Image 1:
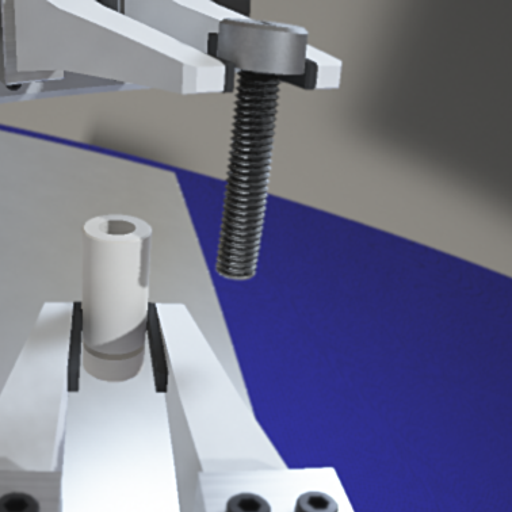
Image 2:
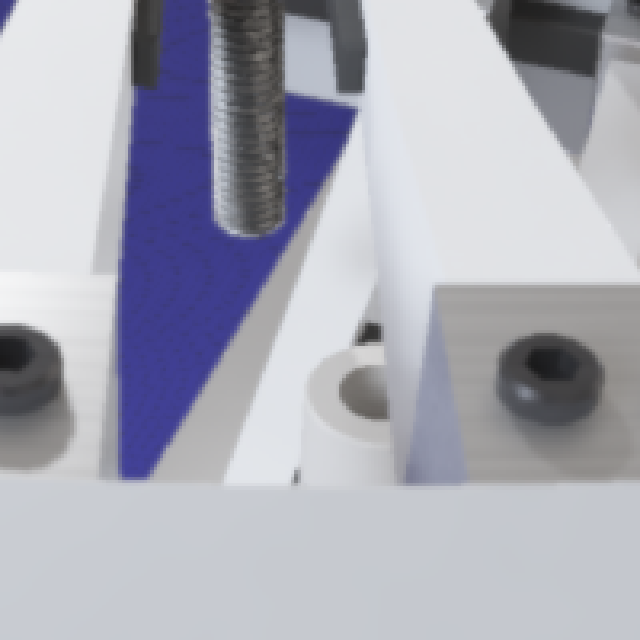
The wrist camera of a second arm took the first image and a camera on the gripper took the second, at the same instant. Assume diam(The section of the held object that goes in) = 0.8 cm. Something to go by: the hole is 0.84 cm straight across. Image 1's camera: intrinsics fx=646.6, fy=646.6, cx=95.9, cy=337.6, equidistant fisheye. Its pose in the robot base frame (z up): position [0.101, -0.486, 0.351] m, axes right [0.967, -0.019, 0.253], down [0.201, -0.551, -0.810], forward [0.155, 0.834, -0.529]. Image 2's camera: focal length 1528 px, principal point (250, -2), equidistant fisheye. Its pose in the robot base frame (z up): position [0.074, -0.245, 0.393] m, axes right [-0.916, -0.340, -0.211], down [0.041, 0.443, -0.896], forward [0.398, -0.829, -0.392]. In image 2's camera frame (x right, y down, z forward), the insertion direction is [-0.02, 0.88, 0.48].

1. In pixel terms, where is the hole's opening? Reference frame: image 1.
(116, 227)
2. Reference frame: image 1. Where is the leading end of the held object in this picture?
(235, 271)
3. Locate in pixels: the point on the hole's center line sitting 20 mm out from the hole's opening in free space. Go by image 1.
(119, 139)
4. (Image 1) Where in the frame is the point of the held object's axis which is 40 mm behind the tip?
(260, 63)
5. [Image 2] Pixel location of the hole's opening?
(380, 392)
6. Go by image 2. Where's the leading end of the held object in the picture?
(250, 217)
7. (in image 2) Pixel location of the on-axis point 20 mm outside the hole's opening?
(396, 233)
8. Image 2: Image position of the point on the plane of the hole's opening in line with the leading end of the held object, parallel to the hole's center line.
(250, 222)
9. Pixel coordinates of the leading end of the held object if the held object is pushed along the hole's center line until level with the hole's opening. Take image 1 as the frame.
(234, 274)
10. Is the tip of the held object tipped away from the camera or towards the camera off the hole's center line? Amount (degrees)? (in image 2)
Away, 1°
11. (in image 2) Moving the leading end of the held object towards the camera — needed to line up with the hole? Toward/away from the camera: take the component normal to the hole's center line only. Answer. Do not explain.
Yes
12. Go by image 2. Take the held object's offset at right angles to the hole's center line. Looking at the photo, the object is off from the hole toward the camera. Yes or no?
No
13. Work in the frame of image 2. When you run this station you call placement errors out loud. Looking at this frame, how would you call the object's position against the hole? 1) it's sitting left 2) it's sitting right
1
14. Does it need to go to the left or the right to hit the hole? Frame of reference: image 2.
right
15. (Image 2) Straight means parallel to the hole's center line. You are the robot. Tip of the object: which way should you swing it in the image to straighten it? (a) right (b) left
b
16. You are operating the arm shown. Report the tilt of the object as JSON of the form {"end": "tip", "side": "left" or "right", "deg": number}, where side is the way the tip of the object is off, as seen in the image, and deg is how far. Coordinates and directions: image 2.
{"end": "tip", "side": "right", "deg": 2}
